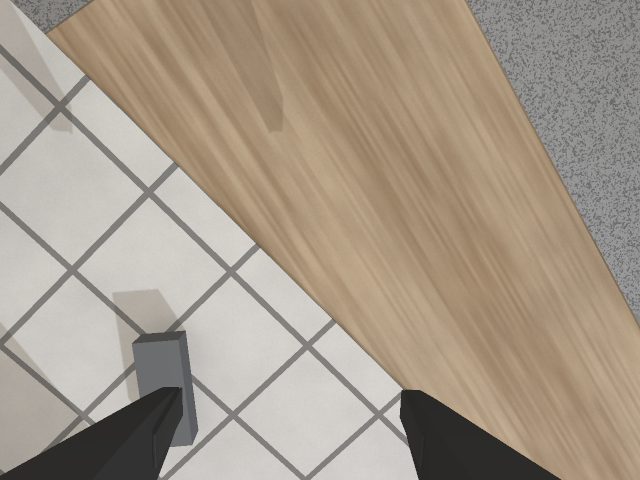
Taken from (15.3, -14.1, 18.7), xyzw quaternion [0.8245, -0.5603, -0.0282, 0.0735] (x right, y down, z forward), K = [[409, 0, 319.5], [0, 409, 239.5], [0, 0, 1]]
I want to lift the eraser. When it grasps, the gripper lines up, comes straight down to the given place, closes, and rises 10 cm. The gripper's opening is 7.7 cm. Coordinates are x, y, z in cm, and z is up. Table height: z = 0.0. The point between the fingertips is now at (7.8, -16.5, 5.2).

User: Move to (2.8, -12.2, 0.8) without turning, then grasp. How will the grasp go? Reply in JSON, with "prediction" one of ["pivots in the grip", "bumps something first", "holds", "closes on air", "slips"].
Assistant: {"prediction": "holds"}
